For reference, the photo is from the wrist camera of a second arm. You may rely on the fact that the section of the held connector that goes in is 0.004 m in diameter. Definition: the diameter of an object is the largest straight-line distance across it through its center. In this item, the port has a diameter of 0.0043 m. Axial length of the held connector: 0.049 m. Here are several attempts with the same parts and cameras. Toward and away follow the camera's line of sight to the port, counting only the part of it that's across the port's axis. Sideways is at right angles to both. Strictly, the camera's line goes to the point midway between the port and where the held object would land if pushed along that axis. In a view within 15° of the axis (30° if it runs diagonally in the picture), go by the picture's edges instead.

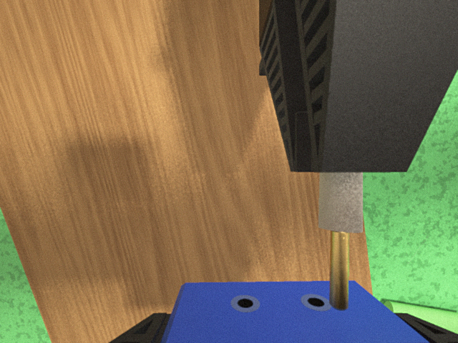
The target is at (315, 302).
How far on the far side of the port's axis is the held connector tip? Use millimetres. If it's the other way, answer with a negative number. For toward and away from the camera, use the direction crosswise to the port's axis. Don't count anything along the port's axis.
-6.8
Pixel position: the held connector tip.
(338, 307)

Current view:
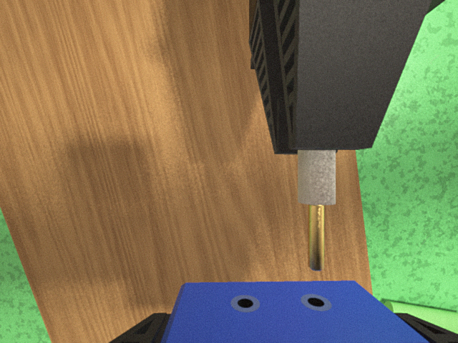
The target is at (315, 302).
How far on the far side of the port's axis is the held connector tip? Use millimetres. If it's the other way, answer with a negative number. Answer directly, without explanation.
0.0
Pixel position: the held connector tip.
(315, 268)

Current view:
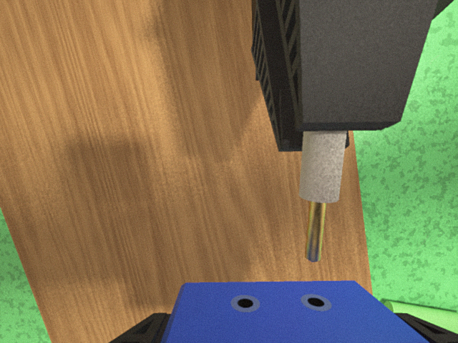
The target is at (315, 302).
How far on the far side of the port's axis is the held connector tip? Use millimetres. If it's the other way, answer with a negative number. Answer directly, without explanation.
0.3
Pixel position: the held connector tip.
(312, 259)

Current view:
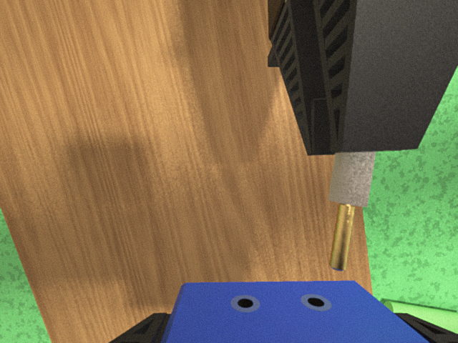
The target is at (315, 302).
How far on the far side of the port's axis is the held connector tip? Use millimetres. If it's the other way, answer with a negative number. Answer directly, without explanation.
2.4
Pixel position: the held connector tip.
(336, 268)

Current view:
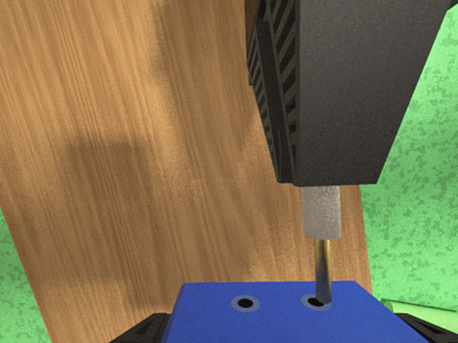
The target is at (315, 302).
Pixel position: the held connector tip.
(323, 300)

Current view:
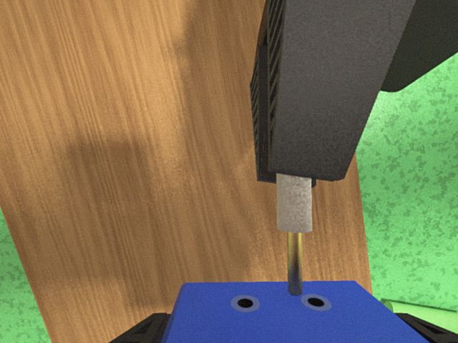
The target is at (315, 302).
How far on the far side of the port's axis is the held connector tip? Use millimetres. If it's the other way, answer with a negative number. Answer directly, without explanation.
0.4
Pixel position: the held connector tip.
(295, 293)
